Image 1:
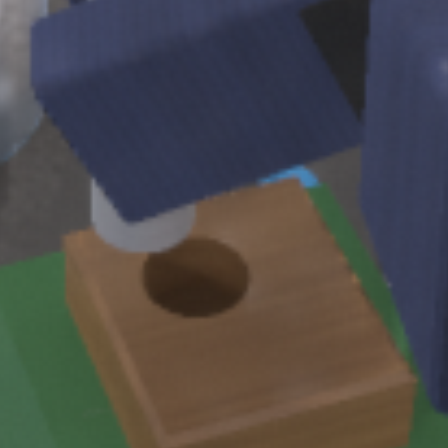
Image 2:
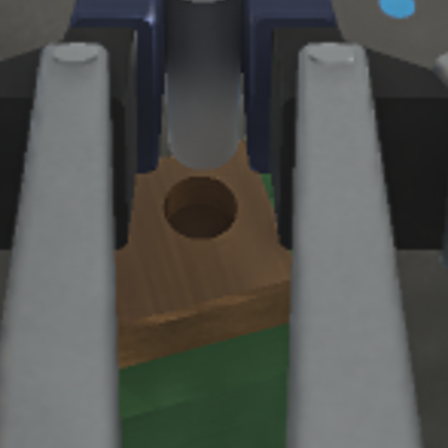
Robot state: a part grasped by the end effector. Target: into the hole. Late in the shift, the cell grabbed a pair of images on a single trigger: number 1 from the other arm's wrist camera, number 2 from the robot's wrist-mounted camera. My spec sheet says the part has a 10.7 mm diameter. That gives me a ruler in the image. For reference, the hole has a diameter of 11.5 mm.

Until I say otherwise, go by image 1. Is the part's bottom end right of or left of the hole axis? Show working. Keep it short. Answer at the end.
Tip at [142, 213], hole at [195, 276]
Gap along the axis ≈ 9.7 mm
Pushed straight in, it lands at [142, 276]
Its miss has a component of 52.7 px left
Scale that way ≈ 9.46 px/mm
Offset = 52.7 / 9.46 = 5.6 mm
Answer: Left
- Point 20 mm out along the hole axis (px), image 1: [199, 141]
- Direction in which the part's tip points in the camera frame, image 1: [0.03, 0.74, 0.68]
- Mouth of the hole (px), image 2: [200, 207]
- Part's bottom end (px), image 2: [203, 140]
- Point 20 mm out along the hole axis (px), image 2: [203, 129]
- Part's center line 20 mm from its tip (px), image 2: [203, 55]
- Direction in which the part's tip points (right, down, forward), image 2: [0.00, 0.71, 0.71]
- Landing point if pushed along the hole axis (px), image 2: [201, 176]
